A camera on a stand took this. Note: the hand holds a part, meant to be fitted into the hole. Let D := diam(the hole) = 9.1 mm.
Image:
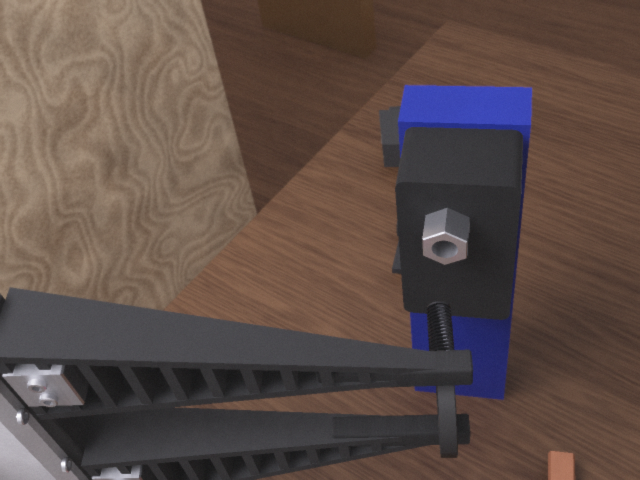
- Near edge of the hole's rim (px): x=445, y=240
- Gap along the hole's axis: 26.5 mm
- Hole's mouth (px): x=444, y=249

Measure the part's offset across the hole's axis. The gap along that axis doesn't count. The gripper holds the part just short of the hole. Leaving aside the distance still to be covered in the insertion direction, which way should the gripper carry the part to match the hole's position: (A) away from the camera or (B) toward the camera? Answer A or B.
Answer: A

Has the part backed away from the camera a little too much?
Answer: No
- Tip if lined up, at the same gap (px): x=437, y=310

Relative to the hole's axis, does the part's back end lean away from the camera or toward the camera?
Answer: Away
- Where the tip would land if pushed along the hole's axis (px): x=445, y=246
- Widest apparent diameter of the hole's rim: 27 px
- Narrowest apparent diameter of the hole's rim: 17 px
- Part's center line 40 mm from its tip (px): x=447, y=421

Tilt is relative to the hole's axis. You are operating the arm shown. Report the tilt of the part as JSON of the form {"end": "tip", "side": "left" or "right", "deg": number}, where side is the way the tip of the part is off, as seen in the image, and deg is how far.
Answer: {"end": "tip", "side": "left", "deg": 9}

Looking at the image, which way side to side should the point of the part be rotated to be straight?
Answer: Right
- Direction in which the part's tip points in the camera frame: [0.04, -0.77, 0.63]
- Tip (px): x=438, y=307
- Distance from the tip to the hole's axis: 1.8 mm
